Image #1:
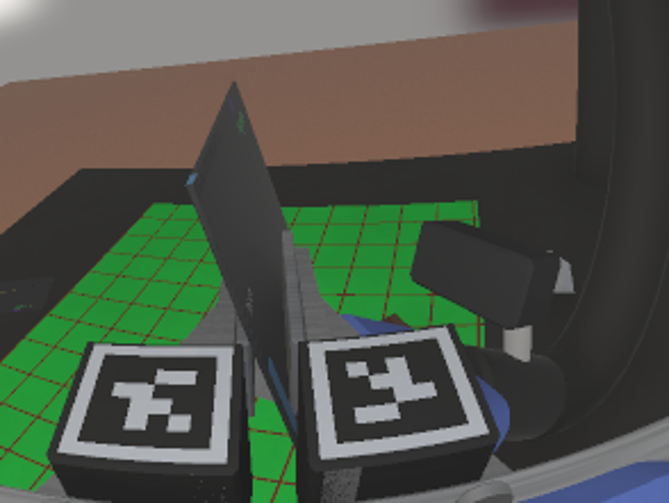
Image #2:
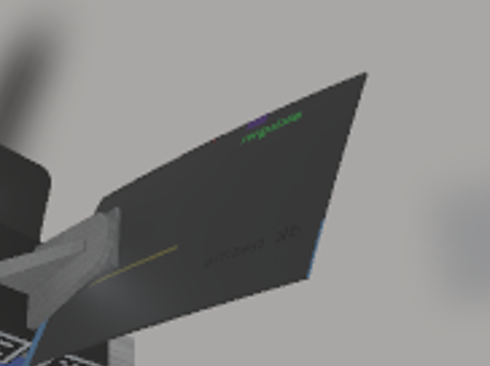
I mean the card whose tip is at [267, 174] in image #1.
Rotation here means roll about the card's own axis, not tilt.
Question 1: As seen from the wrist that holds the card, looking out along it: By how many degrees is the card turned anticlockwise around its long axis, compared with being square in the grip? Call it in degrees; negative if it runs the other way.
16
